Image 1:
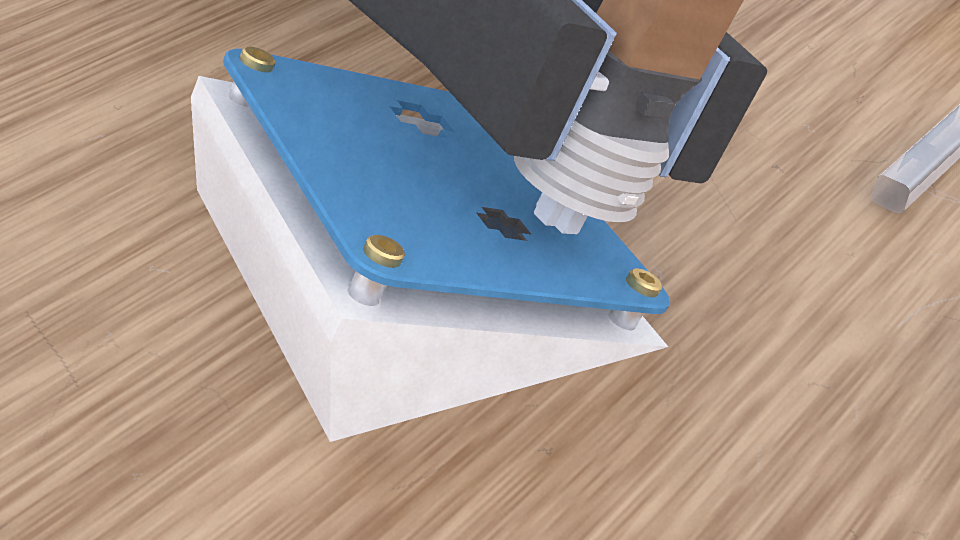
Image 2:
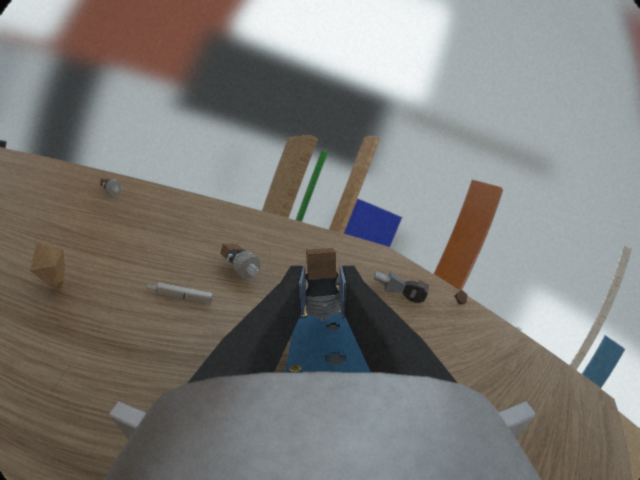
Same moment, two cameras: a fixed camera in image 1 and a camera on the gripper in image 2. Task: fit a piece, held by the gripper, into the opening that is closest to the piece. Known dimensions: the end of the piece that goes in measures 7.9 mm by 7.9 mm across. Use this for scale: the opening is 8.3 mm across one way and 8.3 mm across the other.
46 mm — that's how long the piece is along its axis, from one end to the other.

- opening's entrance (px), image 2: [333, 326]
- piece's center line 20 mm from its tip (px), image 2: [322, 291]
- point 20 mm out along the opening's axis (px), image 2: [332, 299]
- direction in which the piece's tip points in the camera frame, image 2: [0.04, 0.97, 0.23]
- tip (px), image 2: [323, 318]

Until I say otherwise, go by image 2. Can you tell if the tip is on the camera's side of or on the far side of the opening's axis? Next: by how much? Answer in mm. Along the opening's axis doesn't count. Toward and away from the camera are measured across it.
4 mm to the far side

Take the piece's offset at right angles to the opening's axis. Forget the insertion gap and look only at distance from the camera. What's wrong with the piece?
Too far from the camera.
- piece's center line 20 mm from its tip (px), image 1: [612, 115]
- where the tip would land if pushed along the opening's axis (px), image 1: [545, 241]

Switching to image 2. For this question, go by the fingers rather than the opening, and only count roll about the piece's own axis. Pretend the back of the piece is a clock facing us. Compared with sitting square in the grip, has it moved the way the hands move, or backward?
It has moved backward, 7.6°.

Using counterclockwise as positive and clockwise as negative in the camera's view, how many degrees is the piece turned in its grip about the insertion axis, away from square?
+7.6°
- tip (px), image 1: [556, 220]
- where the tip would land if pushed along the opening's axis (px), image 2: [323, 323]
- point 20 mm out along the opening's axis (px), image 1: [557, 119]
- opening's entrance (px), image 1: [503, 223]

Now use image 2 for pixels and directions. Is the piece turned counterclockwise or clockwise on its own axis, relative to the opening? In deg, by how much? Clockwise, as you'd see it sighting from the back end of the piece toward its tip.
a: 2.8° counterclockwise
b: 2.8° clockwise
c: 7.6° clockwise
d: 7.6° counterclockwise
d

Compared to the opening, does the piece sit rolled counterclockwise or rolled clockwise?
counterclockwise

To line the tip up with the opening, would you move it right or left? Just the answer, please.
right
